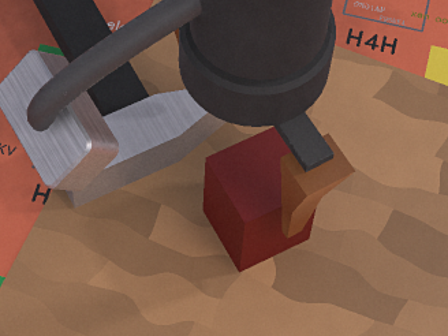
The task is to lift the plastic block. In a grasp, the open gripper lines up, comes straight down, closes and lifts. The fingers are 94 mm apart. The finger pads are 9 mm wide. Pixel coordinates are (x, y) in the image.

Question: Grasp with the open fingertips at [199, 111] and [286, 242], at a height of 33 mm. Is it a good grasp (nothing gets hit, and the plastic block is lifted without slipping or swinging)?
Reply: Yes.
